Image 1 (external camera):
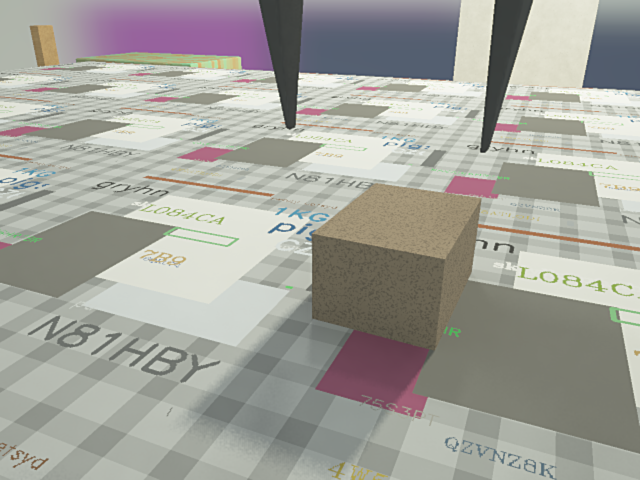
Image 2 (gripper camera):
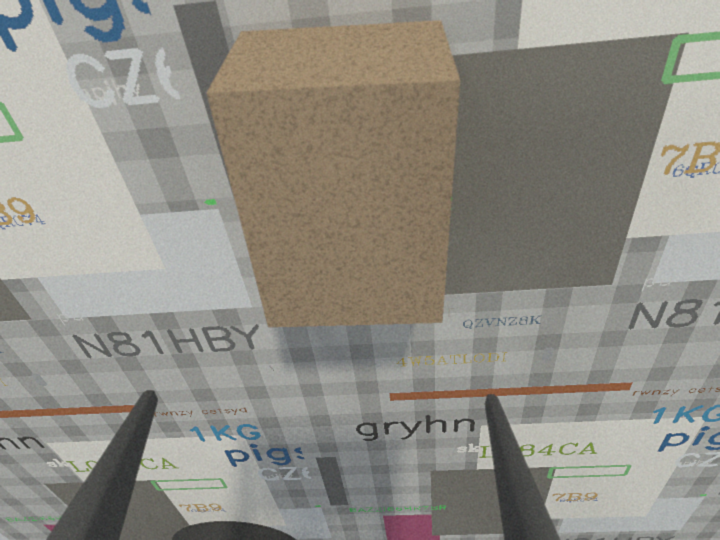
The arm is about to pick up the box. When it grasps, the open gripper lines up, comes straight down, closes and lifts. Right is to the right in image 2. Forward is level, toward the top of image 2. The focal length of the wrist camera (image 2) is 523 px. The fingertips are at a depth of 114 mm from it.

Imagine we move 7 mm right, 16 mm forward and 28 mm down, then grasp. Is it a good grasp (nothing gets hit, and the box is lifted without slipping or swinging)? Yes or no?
No
